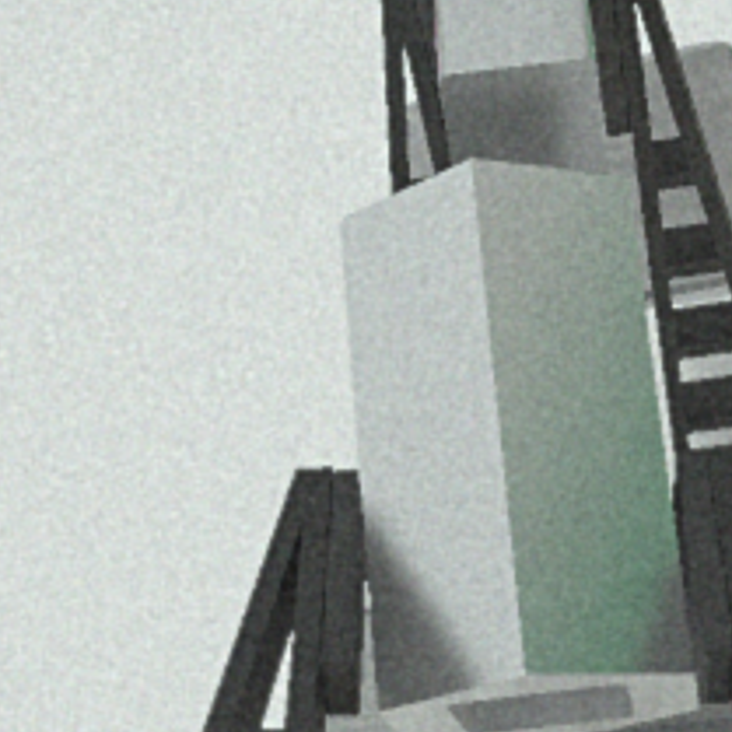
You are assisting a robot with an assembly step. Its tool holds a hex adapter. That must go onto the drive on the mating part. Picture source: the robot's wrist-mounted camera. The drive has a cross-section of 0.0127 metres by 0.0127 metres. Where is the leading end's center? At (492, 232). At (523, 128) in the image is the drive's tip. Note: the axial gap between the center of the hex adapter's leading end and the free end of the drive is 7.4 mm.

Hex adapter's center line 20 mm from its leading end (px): (517, 463)
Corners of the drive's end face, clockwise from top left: (436, 75), (596, 56), (605, 177), (456, 194)
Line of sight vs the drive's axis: 40°
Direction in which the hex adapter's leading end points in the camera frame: [-0.09, -0.95, 0.31]
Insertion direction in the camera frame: [-0.03, -0.79, 0.62]
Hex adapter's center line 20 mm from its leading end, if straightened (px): (504, 419)
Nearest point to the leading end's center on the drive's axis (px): (528, 189)
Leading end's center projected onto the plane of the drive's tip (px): (488, 171)
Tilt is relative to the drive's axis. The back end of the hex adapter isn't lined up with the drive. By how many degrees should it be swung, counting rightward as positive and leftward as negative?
-2°
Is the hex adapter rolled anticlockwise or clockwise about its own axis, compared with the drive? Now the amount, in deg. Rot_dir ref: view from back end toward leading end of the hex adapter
3° anticlockwise
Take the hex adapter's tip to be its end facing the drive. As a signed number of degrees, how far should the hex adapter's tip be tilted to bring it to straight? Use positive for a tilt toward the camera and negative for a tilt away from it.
-20°
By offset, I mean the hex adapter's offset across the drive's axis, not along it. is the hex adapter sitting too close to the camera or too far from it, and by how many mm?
too far from the camera, 4.4 mm
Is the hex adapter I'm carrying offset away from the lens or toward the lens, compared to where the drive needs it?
It's offset away from the lens.
